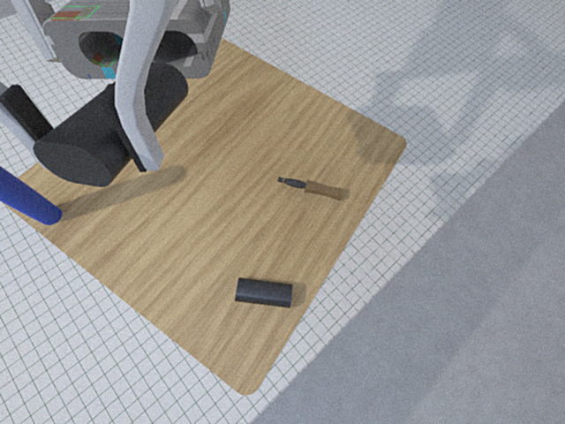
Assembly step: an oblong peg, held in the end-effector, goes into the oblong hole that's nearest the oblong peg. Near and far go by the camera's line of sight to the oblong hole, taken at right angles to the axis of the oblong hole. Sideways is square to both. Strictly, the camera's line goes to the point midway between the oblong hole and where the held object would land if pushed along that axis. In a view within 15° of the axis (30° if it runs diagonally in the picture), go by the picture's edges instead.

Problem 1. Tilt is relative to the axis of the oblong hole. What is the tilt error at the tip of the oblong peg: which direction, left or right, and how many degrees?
Right, 11.1°
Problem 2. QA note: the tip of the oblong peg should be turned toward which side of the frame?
Left
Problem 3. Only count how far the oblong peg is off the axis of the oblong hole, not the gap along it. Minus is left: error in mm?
2.2 mm
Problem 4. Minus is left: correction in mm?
-2.2 mm
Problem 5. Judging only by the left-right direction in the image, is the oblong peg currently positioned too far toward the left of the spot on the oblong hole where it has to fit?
No
